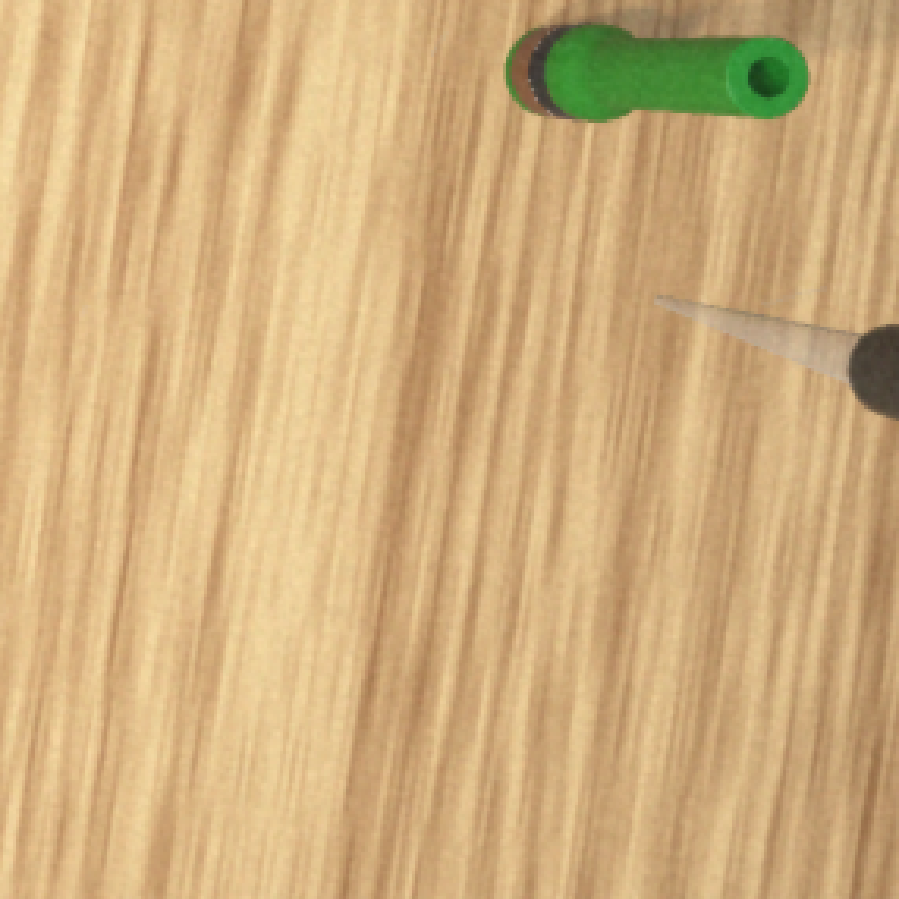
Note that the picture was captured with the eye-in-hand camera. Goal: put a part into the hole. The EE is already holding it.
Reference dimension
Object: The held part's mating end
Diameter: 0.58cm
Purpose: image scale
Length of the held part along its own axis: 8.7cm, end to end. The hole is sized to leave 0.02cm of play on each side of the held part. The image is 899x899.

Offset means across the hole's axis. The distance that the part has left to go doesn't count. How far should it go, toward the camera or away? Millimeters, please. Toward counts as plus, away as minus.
-27.1 mm
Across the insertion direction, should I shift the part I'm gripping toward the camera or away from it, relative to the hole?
I should shift it away from the camera.
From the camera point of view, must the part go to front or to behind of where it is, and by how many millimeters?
To behind, 27.1 mm
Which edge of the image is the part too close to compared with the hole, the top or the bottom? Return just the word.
bottom
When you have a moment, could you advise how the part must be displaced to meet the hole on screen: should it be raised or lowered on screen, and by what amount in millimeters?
Raised, 32.5 mm
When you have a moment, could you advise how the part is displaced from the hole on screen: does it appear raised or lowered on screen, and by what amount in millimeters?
Lowered, 32.5 mm
